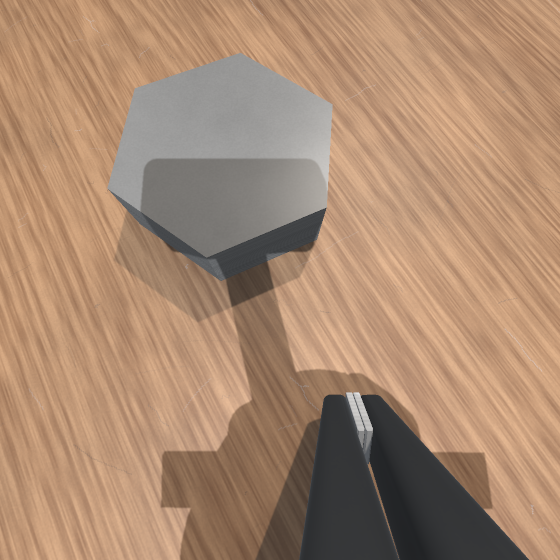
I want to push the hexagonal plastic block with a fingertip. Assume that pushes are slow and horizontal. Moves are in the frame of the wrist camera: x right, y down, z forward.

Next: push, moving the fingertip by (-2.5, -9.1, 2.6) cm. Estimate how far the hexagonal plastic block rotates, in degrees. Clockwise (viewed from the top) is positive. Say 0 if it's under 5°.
-20

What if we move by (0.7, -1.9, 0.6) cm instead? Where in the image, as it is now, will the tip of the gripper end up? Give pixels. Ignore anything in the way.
(365, 348)
